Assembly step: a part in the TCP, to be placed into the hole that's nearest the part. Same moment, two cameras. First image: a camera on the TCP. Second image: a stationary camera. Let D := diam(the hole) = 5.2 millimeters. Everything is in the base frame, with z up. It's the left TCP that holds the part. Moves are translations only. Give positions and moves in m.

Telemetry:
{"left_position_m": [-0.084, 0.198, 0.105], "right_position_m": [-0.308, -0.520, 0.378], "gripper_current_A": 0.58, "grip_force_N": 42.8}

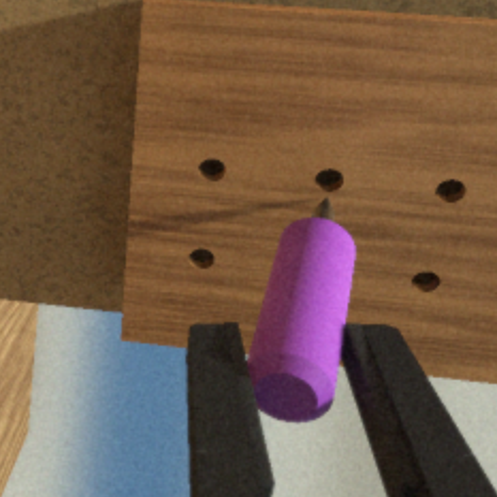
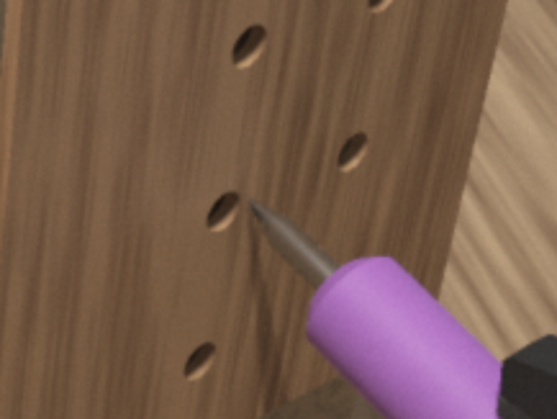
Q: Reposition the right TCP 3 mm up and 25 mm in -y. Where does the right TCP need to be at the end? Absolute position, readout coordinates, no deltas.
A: [-0.308, -0.545, 0.381]
